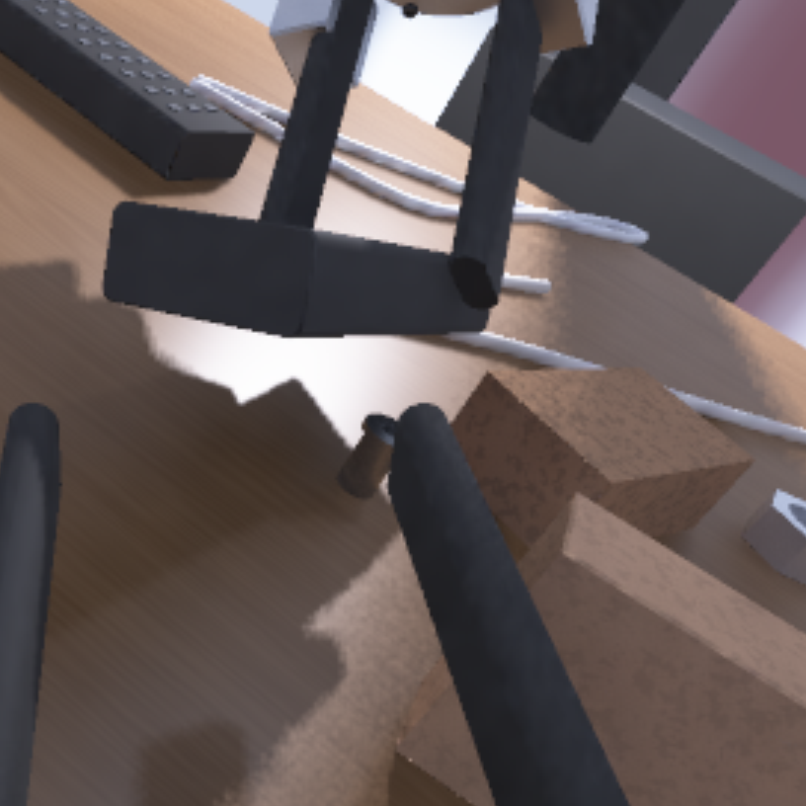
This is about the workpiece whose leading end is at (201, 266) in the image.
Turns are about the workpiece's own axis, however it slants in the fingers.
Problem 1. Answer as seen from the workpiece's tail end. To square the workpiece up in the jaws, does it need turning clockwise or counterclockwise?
Clockwise
